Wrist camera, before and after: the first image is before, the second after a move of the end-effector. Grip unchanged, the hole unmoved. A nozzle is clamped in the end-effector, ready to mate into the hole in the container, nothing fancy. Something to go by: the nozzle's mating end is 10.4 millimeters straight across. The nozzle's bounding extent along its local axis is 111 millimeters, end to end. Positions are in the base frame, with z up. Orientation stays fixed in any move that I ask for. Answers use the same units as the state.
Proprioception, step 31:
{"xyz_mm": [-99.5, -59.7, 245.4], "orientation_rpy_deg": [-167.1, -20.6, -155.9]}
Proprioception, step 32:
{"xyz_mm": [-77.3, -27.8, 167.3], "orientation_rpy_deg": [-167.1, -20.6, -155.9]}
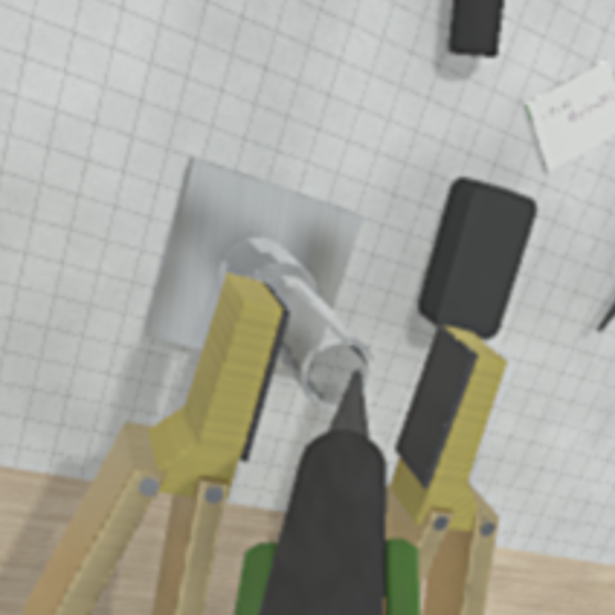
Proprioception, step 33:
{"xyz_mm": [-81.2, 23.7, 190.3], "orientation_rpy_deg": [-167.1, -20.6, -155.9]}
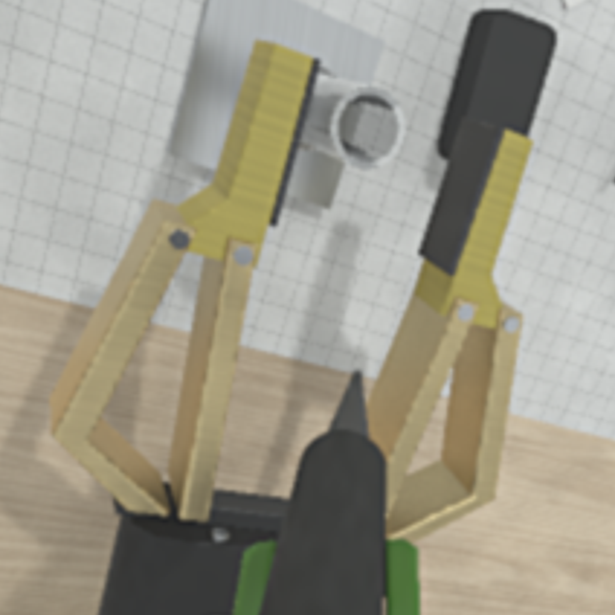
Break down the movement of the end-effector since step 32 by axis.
[-3.9, 51.5, 23.0]
